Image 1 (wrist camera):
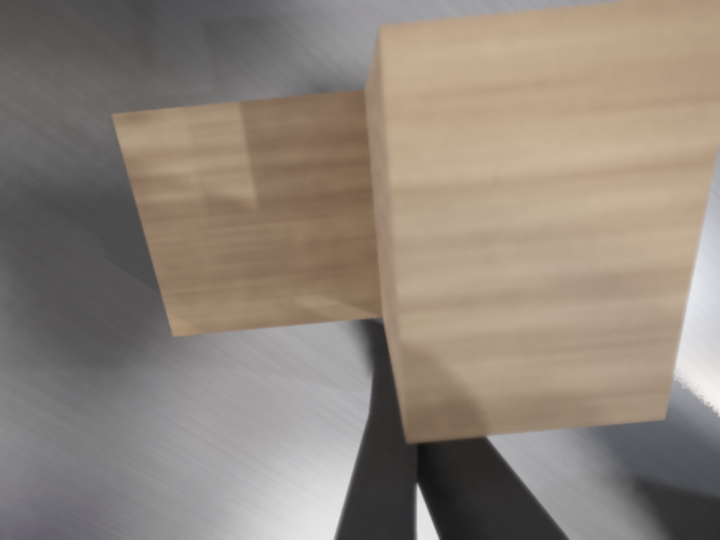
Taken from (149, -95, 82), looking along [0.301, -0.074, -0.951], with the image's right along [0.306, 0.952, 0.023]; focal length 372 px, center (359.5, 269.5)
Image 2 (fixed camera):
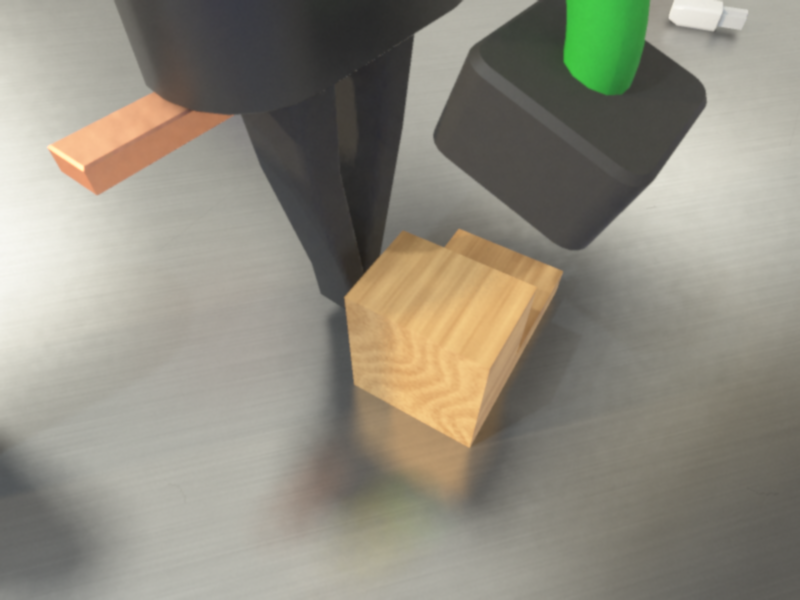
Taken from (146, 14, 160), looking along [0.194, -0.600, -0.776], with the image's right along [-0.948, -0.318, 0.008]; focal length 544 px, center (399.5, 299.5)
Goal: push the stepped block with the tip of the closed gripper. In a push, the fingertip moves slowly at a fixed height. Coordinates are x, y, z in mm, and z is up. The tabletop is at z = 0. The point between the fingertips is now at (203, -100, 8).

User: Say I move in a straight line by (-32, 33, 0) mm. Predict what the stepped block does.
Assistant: It slides, and turns counterclockwise by about 30° (seen from above).

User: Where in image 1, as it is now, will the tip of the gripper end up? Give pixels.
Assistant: (517, 211)
